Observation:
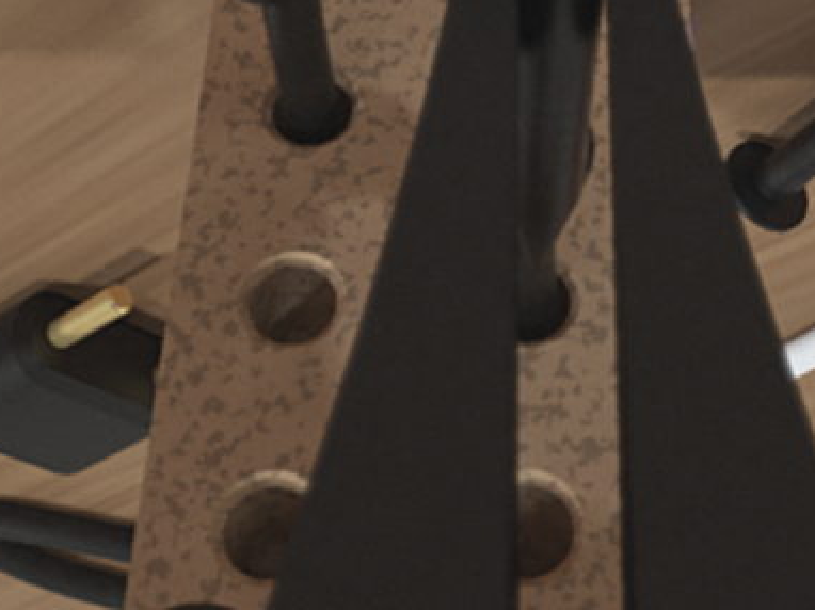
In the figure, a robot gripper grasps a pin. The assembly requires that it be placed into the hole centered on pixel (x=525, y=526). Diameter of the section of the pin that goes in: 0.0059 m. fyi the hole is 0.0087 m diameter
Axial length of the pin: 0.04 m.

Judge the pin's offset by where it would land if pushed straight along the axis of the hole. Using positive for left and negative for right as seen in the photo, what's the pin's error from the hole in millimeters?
-1.9 mm
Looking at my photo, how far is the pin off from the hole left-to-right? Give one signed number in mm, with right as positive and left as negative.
+1.9 mm
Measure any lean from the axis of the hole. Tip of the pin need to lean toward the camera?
No
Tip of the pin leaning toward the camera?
Yes
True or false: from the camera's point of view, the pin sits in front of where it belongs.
False
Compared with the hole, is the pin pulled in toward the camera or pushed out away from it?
Pushed out
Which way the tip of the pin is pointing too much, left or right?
It points too much to the left.
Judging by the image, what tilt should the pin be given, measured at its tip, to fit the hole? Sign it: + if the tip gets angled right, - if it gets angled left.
5°
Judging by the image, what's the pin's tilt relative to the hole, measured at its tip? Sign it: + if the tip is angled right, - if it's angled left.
-5°
